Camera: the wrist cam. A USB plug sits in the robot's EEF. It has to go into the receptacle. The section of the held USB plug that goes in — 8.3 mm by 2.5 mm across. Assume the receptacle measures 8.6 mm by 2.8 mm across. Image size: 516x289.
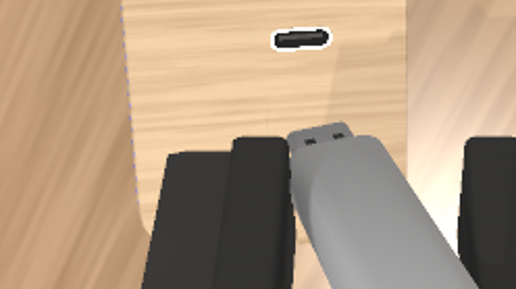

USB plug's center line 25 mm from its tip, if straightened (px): (338, 268)
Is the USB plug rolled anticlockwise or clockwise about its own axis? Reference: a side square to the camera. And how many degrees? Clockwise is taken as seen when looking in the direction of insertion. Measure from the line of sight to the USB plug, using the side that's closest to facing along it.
Clockwise, 24°
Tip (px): (316, 134)
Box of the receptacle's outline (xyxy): [273, 29, 328, 48]
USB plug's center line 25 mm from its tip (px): (386, 257)
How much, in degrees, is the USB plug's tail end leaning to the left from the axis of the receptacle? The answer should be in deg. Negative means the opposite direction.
-12
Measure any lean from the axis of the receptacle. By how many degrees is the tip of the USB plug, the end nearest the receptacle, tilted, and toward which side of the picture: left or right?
12° to the left
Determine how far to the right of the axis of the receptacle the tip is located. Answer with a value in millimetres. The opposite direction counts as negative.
0.0
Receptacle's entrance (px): (301, 38)
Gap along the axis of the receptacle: 26.4 mm
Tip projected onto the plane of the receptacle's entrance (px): (301, 38)
